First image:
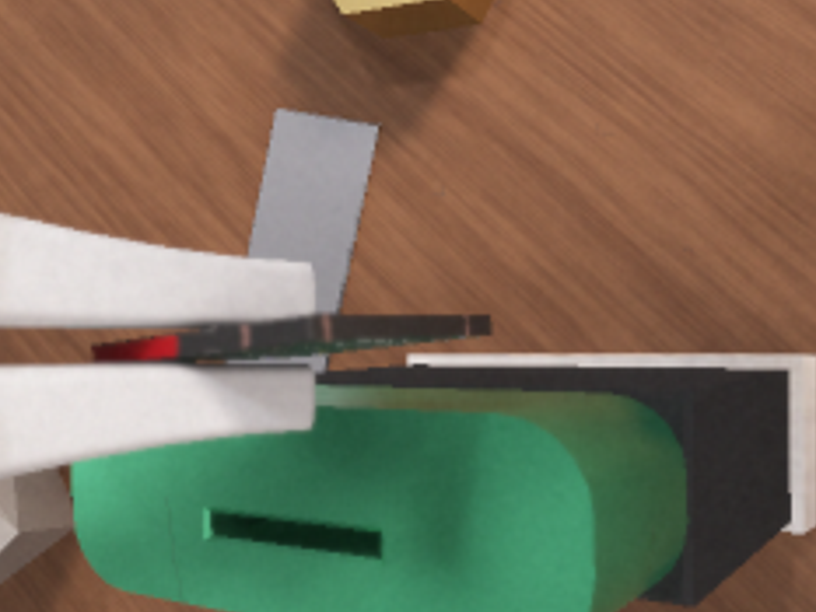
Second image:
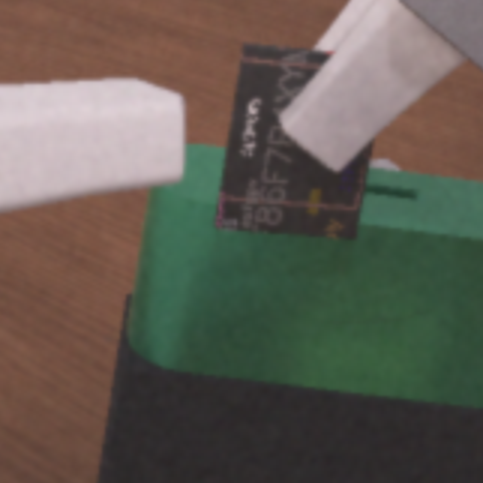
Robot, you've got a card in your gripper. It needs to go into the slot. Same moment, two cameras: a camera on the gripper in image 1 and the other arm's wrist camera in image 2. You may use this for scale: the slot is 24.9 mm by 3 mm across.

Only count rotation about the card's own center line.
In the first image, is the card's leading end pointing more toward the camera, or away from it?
Away

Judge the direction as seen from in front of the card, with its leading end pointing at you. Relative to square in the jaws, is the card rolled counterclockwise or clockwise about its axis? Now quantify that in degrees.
Clockwise, 6°

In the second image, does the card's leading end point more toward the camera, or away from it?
Away

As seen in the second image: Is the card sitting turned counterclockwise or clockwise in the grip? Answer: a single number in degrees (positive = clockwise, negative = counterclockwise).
-6

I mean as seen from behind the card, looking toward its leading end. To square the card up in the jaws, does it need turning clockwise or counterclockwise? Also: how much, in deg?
Clockwise, 6°

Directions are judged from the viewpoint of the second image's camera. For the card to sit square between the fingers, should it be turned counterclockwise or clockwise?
Clockwise
